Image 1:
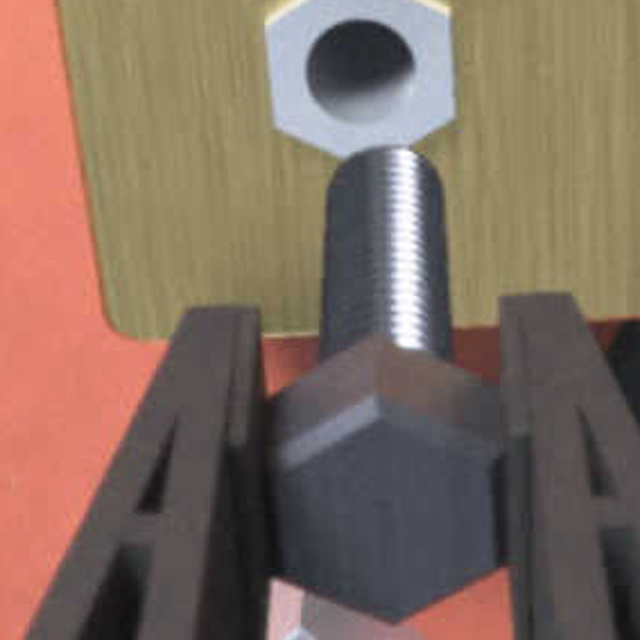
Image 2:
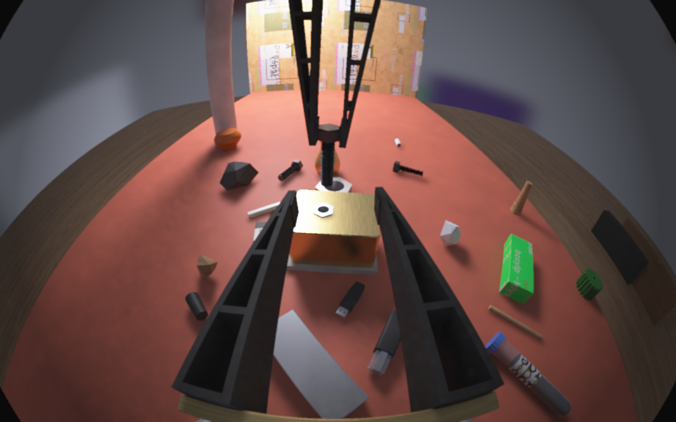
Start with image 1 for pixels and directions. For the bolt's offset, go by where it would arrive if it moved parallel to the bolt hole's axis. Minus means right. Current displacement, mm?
-2.9 mm
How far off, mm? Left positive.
-2.9 mm
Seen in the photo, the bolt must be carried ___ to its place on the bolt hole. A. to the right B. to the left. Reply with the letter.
B
